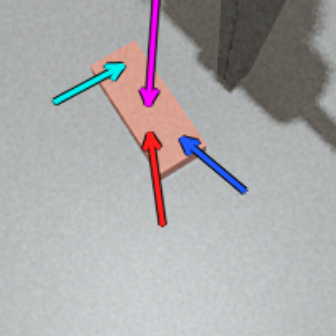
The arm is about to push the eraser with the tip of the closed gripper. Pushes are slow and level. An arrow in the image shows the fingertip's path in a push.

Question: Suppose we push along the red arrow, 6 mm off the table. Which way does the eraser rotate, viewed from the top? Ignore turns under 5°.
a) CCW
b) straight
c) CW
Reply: b
